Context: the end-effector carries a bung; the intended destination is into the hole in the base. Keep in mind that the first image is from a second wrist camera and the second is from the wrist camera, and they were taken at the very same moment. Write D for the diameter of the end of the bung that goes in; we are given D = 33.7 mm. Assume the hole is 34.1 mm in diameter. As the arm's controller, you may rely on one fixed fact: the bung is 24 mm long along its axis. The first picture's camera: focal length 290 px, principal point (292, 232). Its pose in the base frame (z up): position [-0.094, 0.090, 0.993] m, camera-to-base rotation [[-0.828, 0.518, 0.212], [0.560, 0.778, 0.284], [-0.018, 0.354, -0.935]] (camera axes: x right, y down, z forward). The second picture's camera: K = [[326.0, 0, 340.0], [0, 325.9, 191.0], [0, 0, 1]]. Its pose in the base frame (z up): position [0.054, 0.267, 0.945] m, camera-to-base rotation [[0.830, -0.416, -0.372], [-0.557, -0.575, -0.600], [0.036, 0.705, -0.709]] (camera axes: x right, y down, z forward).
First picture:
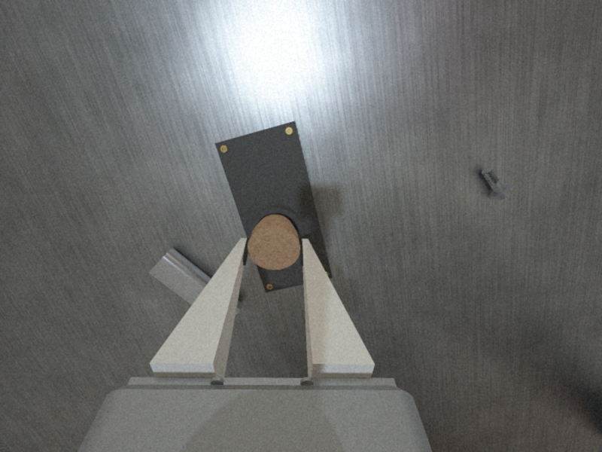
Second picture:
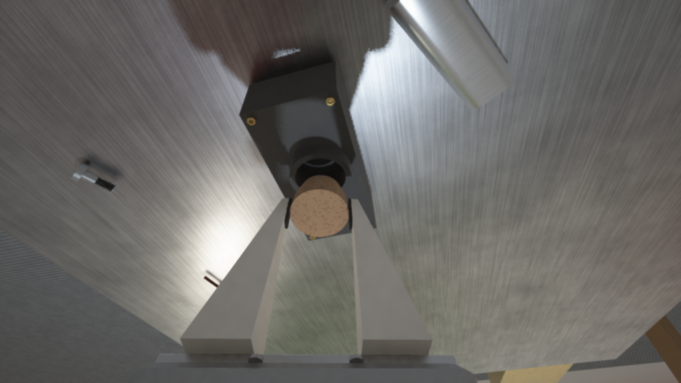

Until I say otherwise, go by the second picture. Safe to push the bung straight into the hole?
No. Swing the bung's back end 2° to the right and 12° further from the camera, pivoting on its leading end. Move the bung 1 mm to the left and 6 mm nearer to the camera. Then slide it straight in.
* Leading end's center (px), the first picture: (275, 230)
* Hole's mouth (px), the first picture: (276, 233)
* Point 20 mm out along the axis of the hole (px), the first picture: (274, 244)
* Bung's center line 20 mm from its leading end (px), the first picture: (274, 245)
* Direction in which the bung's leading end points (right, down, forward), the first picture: [-0.01, -0.54, 0.84]
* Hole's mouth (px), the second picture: (320, 178)
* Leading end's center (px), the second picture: (321, 192)
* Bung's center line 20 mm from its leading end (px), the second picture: (319, 210)
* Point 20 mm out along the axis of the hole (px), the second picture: (320, 199)
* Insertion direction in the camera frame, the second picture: [-0.04, -0.70, 0.71]
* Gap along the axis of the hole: 8 mm
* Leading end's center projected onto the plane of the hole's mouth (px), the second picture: (321, 184)
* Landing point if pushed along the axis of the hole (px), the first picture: (276, 226)
